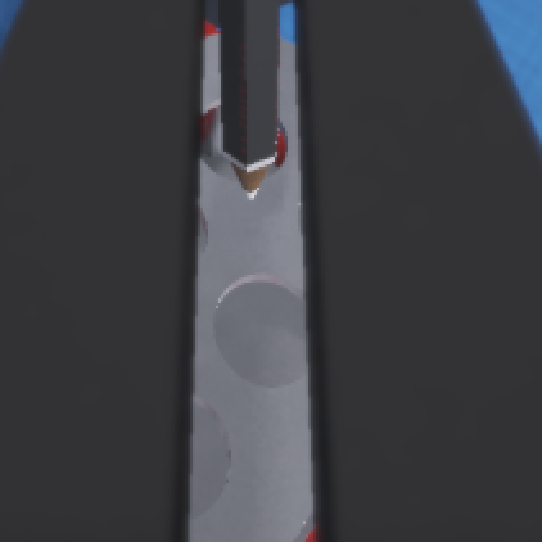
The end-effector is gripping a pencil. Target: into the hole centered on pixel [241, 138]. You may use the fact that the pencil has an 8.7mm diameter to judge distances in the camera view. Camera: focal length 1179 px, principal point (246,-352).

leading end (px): (250,196)
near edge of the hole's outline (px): (227,179)
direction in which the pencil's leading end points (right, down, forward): [0.00, 0.83, 0.55]
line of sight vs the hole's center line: 34.9 degrees
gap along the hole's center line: 1.14 cm
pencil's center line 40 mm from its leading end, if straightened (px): (307,25)
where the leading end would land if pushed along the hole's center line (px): (237,238)
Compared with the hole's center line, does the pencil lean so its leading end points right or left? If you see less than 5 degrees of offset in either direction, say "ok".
right
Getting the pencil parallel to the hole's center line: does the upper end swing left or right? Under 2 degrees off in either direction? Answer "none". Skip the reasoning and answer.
right
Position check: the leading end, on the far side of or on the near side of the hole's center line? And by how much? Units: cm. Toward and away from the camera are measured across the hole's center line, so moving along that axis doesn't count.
near side, 1.67 cm
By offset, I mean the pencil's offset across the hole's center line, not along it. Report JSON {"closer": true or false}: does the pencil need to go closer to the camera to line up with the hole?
{"closer": false}
